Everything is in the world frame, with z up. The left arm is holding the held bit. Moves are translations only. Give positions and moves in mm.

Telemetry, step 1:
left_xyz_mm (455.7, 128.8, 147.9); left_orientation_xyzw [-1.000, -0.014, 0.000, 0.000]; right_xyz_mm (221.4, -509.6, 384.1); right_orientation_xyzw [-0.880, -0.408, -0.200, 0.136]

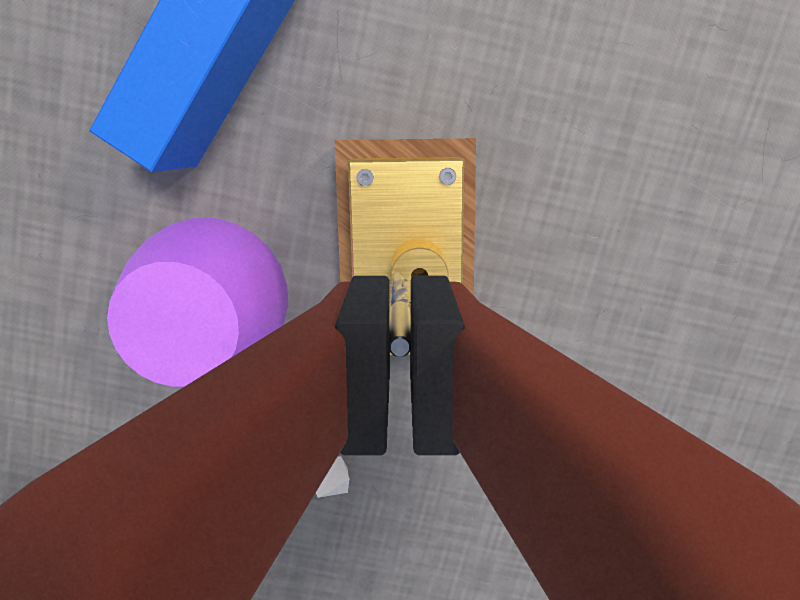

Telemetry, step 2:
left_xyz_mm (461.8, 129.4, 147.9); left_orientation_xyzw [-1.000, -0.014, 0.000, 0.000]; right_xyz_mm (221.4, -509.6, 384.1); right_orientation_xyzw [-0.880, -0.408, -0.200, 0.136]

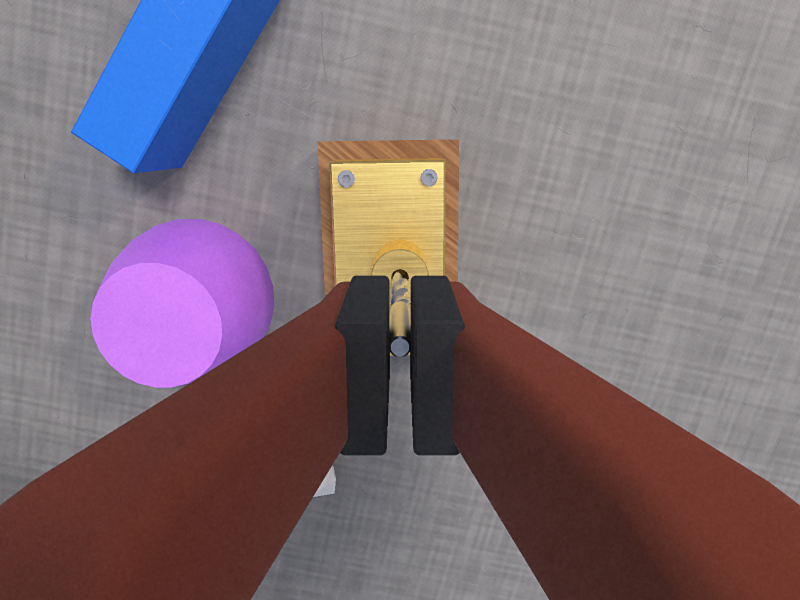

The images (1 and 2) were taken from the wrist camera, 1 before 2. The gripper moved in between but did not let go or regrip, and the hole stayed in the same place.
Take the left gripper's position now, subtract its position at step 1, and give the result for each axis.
(6.1, 0.6, 0.0)
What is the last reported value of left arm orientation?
[-1.000, -0.014, 0.000, 0.000]
